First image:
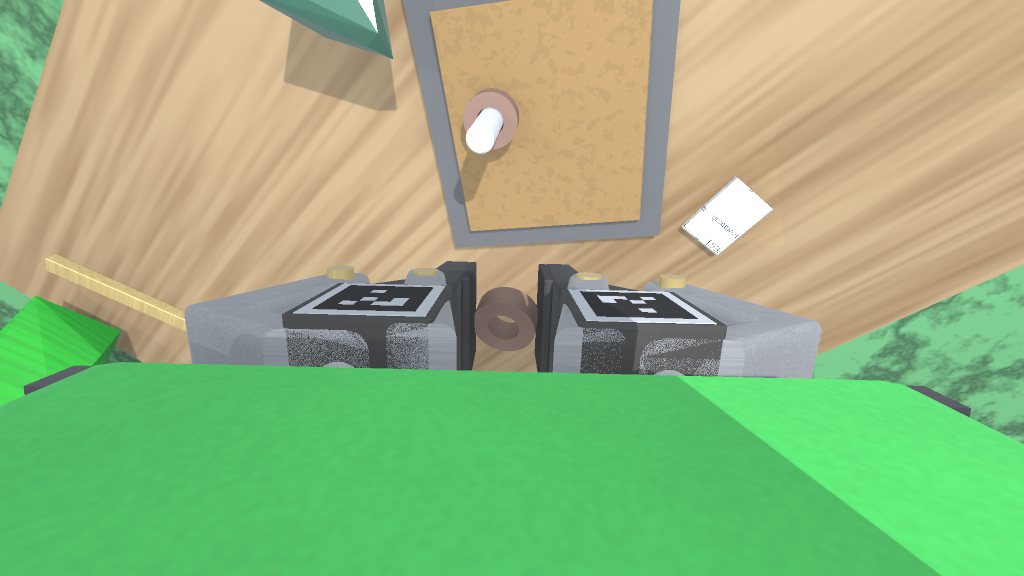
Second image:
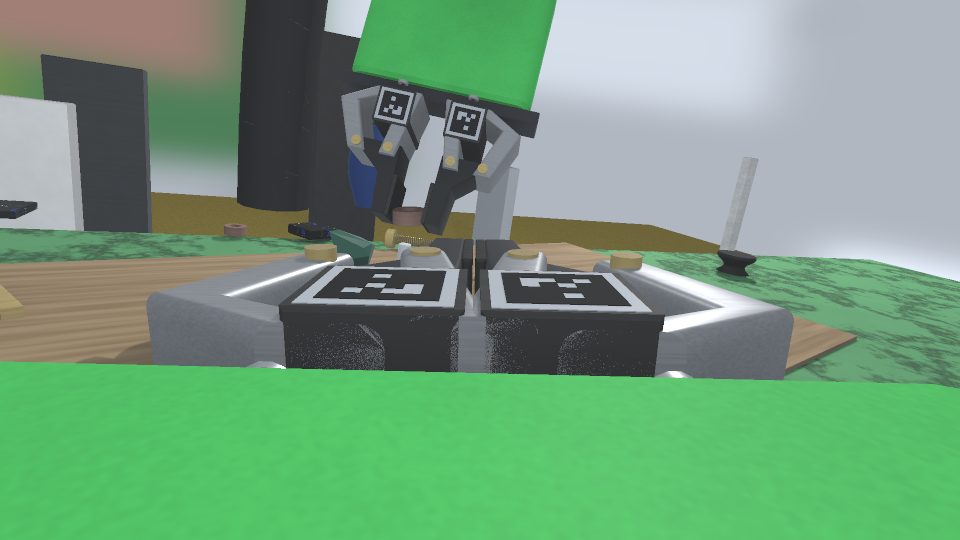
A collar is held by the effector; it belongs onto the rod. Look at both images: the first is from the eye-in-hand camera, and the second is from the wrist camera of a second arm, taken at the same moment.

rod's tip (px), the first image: (479, 139)
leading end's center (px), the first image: (508, 310)
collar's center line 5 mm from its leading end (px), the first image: (504, 323)
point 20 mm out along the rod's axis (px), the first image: (464, 165)
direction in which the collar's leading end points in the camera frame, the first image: [0.20, -0.59, 0.78]
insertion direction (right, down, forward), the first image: [0.09, -0.56, 0.83]
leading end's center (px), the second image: (409, 223)
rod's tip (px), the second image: (405, 243)
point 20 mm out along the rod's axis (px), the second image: (408, 208)
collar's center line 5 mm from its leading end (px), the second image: (409, 212)
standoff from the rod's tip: 19 mm
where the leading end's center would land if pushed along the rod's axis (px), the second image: (405, 261)
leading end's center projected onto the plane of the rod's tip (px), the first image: (514, 272)

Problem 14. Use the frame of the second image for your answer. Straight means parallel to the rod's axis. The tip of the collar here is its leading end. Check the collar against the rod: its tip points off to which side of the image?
Right

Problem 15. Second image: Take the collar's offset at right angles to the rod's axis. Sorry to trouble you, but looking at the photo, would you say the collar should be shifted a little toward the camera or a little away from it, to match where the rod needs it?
away

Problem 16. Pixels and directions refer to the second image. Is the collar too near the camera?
Yes

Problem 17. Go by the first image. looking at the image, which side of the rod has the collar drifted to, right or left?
right

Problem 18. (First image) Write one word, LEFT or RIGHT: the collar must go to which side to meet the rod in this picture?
LEFT

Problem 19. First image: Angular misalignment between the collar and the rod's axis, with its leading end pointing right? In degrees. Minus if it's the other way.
6
